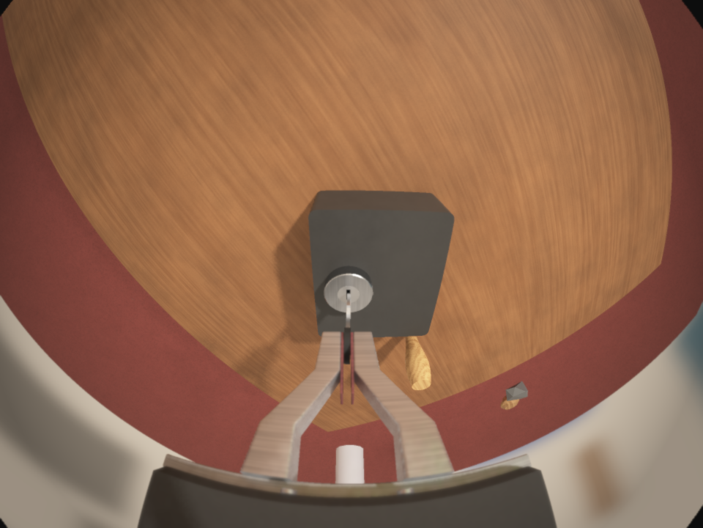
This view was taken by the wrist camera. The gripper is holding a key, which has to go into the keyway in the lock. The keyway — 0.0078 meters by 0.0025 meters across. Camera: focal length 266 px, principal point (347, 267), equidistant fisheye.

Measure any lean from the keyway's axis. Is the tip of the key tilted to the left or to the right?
The tip is tilted to the right.
